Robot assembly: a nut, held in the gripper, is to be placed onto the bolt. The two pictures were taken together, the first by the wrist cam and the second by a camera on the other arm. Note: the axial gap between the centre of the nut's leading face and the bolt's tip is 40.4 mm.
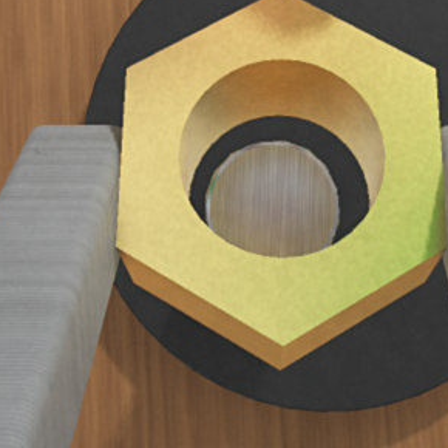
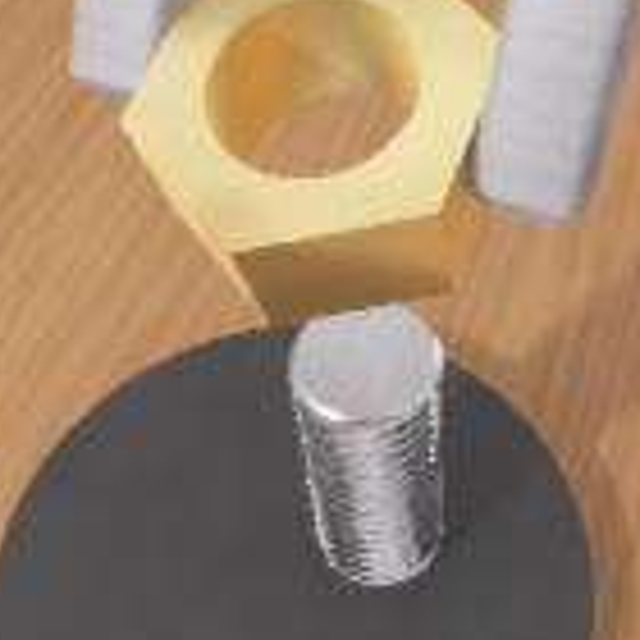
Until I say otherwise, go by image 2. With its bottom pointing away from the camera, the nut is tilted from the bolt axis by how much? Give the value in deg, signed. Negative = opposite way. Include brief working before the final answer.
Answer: Bottom at (343, 173)
20 mm back along its center line: (312, 84)
If it were straight, that would be at (332, 54)
The difference has a component of 24.4 px closer to the camera
At about 6.02 px/mm, that's 24.4 / 6.02 = 4.1 mm
Its tail end leans asin(4.1 / 20) = 12° that way, so its bottom points farther from the camera
Answer: +12
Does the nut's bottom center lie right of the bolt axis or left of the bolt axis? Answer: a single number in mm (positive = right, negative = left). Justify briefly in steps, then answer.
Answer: Bottom at (343, 173), bolt at (365, 355)
Gap along the axis ≈ 40.4 mm
Pushed straight on, it lands at (359, 353)
Its miss has a component of 5.2 px left
Scale that way ≈ 6.57 px/mm
Offset = 5.2 / 6.57 = 0.8 mm
Answer: -0.8
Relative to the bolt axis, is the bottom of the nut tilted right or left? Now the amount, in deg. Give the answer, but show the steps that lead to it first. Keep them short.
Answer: Bottom at (343, 173)
20 mm back along its center line: (312, 84)
If it were straight, that would be at (332, 54)
The difference has a component of 21.8 px left
At about 8.89 px/mm, that's 21.8 / 8.89 = 2.5 mm
Its tail end leans asin(2.5 / 20) = 7° that way, so its bottom points right
Answer: Right, 7°
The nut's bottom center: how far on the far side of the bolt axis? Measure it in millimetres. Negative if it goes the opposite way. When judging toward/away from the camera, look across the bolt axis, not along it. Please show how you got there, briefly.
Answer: Bottom at (343, 173), bolt at (365, 355)
Gap along the axis ≈ 40.4 mm
Pushed straight on, it lands at (359, 353)
Its miss has a component of 3.1 px farther from the camera
Scale that way ≈ 5.48 px/mm
Offset = 3.1 / 5.48 = 0.6 mm
Answer: +0.6
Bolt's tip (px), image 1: (272, 208)
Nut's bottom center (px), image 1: (279, 200)
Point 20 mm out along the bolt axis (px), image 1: (272, 204)
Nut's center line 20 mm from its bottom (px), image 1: (281, 155)
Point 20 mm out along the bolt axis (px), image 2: (358, 275)
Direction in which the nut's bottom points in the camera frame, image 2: [0.15, 0.46, 0.88]
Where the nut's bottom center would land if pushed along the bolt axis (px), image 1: (278, 208)
